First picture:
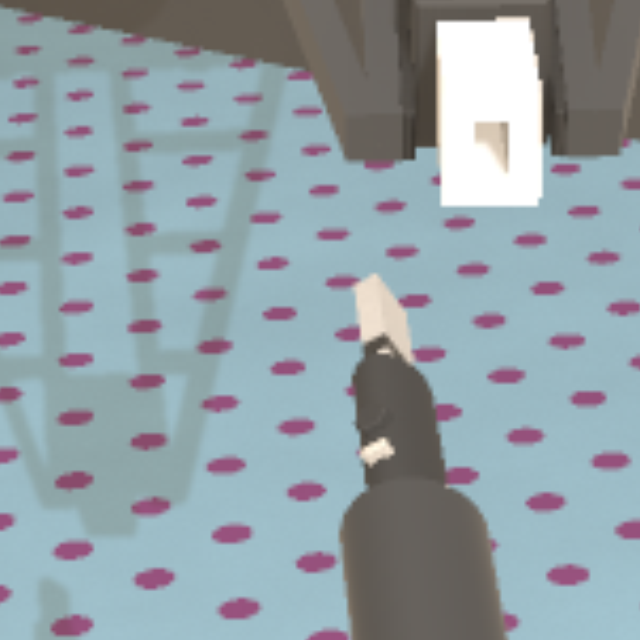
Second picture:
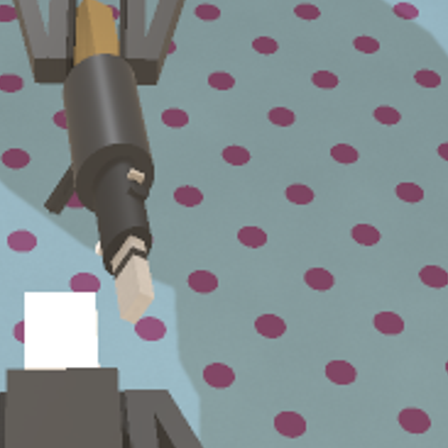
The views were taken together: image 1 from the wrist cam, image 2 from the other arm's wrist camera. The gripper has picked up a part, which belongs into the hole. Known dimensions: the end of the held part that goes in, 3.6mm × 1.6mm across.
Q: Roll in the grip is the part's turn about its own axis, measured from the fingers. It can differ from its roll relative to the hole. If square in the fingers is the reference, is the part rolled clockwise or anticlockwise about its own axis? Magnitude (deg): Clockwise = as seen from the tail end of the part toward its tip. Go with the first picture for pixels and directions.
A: 30 degrees anticlockwise
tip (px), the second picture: [137, 308]
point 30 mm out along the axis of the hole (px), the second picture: [55, 126]
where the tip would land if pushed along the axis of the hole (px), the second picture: [142, 370]

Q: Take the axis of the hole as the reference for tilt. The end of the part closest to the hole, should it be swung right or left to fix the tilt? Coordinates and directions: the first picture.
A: It should be swung right.
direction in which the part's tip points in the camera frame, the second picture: [0.07, 0.56, -0.83]
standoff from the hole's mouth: 0.8 cm
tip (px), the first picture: [379, 297]
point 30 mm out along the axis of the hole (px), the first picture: [527, 406]
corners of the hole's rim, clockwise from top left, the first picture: [475, 122], [509, 121], [508, 178], [475, 179]
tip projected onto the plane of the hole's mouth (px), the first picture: [375, 230]

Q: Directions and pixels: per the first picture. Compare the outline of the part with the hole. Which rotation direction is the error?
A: Counterclockwise

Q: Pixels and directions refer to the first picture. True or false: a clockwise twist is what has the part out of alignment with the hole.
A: False
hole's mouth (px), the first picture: [492, 150]
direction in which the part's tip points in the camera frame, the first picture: [-0.12, -0.64, 0.76]

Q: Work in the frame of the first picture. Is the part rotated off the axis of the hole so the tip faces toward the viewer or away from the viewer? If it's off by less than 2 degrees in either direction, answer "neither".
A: toward

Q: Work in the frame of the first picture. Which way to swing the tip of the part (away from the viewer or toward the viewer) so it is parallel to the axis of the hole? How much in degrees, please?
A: 6 degrees away
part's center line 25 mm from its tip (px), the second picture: [113, 169]
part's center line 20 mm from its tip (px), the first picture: [410, 505]

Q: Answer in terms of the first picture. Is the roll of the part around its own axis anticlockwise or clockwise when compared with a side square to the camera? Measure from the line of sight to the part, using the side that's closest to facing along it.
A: anticlockwise

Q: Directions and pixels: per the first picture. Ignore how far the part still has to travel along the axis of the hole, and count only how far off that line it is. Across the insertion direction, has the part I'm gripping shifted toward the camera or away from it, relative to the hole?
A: It has shifted away from the camera.
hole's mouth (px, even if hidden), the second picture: [60, 326]
